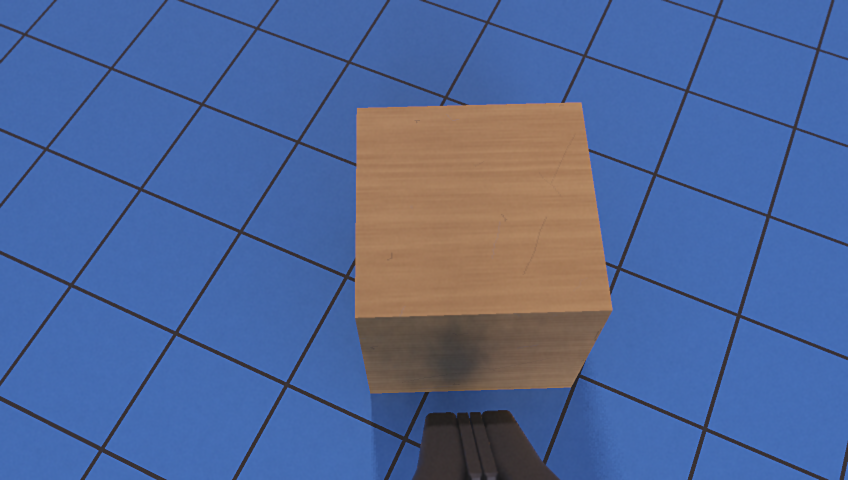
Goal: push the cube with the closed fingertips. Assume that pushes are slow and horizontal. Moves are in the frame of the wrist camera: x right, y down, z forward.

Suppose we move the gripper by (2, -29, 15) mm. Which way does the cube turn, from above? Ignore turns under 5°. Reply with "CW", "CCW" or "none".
none

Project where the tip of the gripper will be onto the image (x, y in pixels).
(477, 302)
